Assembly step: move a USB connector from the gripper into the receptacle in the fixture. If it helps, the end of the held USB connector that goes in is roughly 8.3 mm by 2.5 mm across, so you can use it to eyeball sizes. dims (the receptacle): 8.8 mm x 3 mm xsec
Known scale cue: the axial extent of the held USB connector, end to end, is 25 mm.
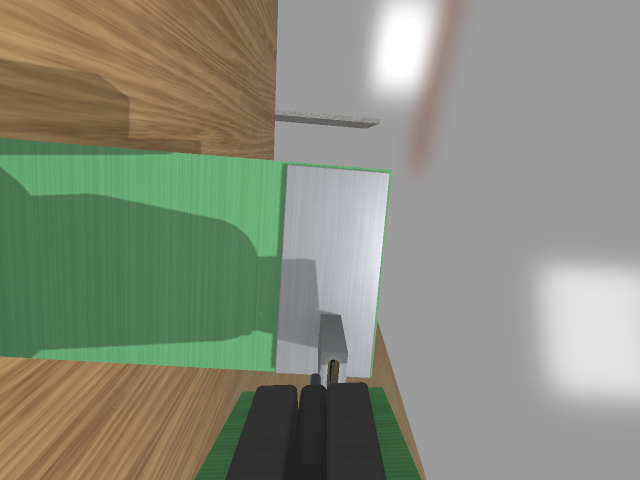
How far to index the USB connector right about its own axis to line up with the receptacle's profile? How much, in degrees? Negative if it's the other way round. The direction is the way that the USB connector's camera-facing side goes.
6
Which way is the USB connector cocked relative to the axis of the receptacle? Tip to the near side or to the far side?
Near side
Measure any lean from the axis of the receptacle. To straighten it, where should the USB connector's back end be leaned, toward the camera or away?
It should be leaned toward the camera.
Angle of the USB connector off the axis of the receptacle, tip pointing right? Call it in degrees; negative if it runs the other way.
2
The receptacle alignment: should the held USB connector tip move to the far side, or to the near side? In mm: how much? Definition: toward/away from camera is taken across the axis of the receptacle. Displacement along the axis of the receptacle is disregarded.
1 mm to the far side
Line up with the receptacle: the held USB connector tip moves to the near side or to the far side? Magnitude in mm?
1 mm to the far side
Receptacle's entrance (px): (332, 375)
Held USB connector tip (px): (316, 388)
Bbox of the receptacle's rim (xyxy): [326, 359, 339, 390]
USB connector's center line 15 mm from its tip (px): (313, 437)
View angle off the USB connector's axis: 35 degrees
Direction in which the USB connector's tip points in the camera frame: [0.00, -0.18, 0.98]
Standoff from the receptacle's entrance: 8 mm
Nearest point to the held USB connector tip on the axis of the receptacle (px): (334, 392)
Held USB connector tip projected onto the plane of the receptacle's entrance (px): (316, 371)
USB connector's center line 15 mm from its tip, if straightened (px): (315, 433)
